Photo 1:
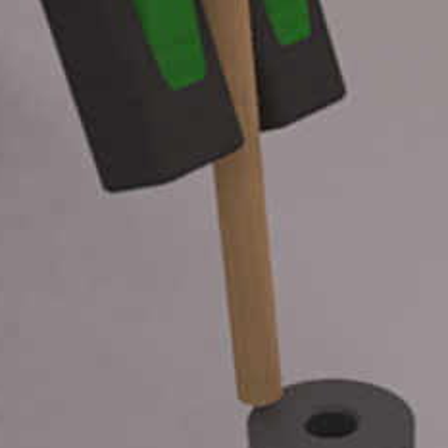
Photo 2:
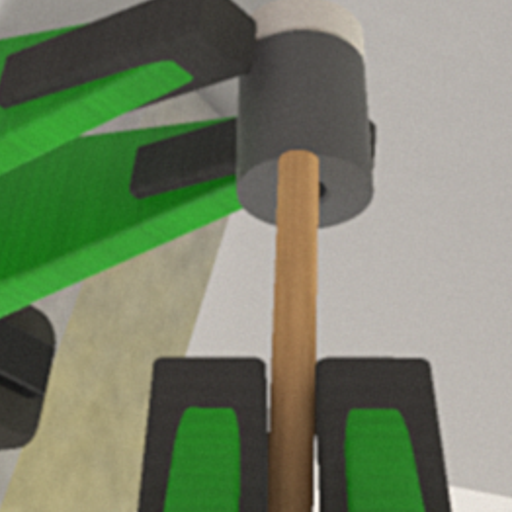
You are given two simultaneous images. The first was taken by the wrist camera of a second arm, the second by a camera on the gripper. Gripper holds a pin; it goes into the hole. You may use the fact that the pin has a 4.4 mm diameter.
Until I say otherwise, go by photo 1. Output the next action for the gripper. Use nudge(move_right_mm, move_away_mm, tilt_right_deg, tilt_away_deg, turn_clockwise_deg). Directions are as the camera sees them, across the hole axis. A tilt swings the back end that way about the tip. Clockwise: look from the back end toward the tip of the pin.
nudge(6.6, -4.1, 2, 2, 0)
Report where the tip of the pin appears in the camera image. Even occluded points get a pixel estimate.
(259, 393)
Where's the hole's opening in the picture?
(330, 421)
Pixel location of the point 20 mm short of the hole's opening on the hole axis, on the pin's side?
(322, 224)
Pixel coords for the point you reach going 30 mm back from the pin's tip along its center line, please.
(231, 98)
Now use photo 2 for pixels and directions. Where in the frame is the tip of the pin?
(298, 161)
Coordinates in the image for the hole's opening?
(305, 193)
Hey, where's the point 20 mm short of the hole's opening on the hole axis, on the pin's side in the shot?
(309, 354)
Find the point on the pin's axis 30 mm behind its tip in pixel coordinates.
(291, 424)
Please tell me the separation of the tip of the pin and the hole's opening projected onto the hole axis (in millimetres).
0.9 mm
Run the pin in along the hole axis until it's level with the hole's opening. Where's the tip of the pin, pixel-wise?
(298, 154)
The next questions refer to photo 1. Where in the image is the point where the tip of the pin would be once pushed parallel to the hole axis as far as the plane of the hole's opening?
(260, 401)
